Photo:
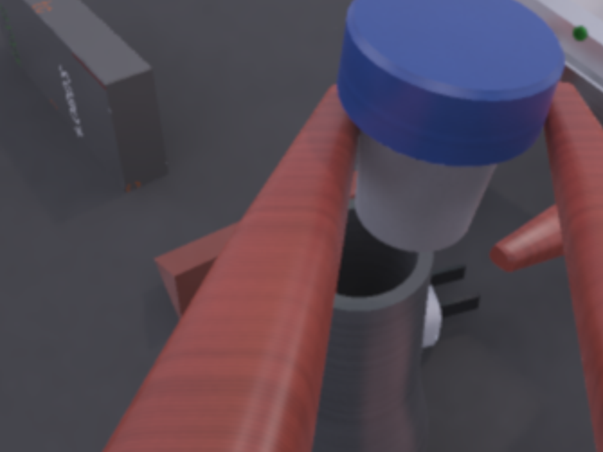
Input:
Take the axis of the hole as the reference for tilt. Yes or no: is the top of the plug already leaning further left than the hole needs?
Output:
no

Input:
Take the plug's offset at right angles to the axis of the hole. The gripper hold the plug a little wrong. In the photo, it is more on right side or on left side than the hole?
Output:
Right side

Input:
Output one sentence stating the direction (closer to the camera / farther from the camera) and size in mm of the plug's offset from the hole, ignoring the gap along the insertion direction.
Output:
The plug is 12 mm closer to the camera.

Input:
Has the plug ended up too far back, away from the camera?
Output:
No

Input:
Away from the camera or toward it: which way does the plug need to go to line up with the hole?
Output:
away
